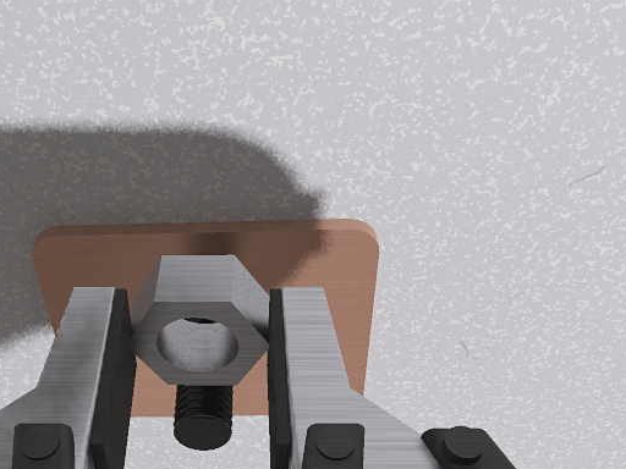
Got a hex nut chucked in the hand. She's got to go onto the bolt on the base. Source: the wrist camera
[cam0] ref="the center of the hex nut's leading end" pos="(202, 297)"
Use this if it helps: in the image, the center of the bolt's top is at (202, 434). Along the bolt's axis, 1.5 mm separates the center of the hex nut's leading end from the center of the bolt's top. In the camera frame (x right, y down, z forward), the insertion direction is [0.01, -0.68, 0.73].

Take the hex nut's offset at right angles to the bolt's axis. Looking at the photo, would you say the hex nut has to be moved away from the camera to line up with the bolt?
Yes
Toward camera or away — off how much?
39.9 mm toward the camera.
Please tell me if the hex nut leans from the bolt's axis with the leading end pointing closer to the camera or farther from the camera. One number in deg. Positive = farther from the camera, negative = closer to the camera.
-1
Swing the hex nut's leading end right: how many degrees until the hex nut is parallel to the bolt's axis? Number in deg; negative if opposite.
-2
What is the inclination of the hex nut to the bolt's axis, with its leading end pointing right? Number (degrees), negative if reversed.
2
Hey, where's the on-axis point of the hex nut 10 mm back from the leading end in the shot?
(197, 344)
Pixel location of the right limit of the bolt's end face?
(231, 436)
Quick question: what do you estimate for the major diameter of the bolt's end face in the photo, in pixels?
58 px
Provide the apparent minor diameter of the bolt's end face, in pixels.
34 px
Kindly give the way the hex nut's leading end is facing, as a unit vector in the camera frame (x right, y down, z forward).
[0.04, -0.69, 0.72]
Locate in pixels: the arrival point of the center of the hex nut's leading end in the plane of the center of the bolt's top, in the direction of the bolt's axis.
(203, 291)
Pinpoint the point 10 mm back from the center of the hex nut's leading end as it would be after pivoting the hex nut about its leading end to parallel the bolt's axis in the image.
(199, 344)
